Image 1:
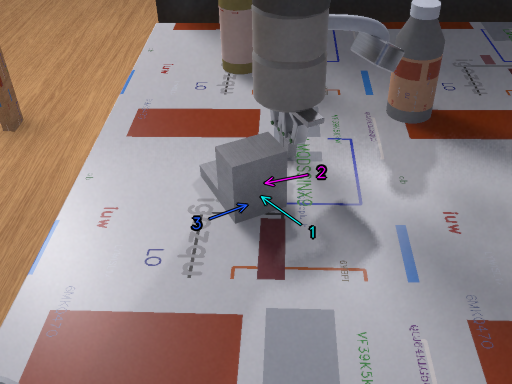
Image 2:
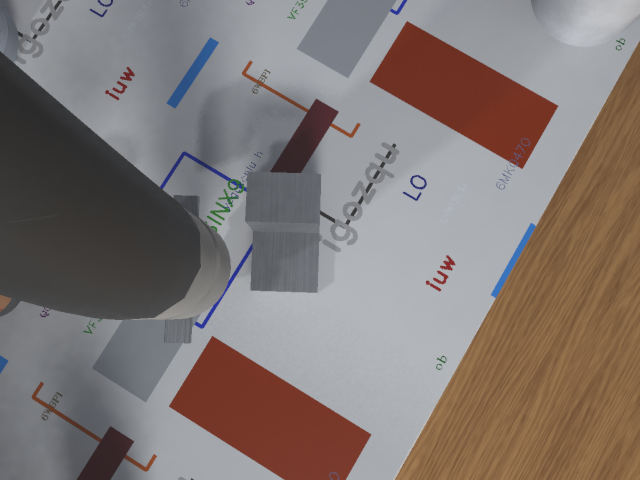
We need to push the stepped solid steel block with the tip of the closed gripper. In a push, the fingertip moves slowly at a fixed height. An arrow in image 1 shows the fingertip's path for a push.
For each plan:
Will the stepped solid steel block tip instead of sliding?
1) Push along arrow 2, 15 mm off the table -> No
